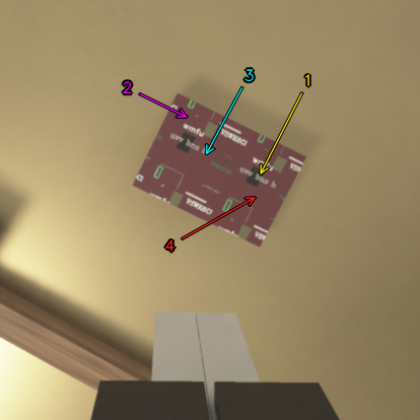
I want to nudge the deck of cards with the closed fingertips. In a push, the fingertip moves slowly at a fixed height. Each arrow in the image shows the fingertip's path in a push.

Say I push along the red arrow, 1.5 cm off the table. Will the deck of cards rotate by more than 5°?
Yes.
